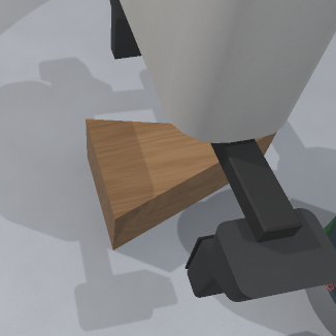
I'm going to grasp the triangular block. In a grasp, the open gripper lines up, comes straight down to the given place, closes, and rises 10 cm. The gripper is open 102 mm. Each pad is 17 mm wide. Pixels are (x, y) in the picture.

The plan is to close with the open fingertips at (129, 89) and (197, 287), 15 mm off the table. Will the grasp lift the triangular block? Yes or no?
Yes
